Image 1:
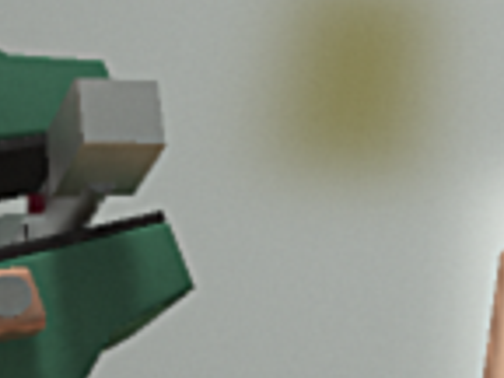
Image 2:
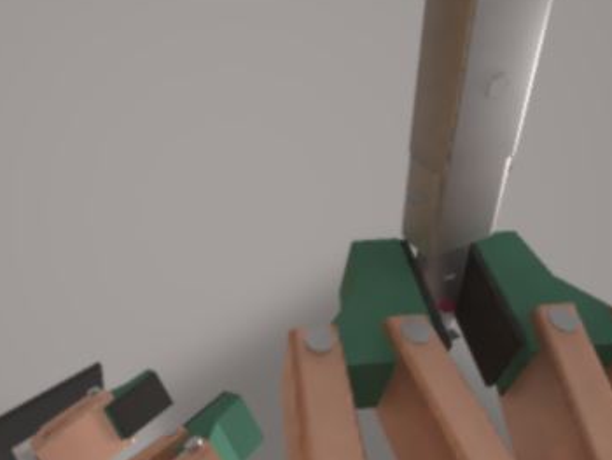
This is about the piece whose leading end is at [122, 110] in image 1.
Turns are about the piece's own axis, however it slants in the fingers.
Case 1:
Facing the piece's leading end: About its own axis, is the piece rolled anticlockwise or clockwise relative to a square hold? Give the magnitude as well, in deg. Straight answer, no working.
16° clockwise

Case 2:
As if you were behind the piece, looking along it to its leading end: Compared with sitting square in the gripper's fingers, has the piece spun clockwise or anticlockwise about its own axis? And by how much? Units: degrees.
16° anticlockwise

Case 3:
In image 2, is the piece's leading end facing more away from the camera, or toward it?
away
